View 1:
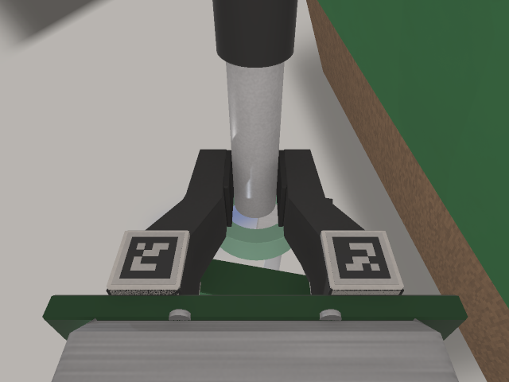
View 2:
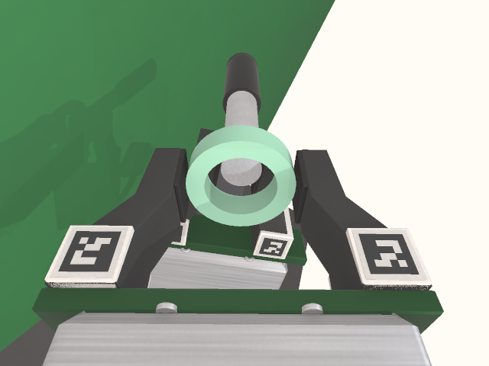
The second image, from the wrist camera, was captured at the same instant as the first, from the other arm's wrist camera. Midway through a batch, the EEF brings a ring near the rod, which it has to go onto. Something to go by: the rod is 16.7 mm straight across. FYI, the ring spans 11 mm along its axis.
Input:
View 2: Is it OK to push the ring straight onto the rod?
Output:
Yes. It's lined up and straight, so guide it straight on.
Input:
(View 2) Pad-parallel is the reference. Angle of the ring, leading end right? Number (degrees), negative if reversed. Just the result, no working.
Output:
0
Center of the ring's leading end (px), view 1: (256, 203)
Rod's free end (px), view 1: (255, 202)
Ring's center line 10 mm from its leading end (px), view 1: (256, 219)
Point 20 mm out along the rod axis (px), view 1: (255, 233)
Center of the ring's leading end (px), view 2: (241, 170)
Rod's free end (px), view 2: (241, 170)
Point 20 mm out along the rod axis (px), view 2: (241, 203)
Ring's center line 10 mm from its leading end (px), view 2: (241, 186)
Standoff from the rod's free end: 2.6 mm
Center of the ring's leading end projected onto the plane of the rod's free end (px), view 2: (241, 166)
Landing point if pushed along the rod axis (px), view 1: (256, 199)
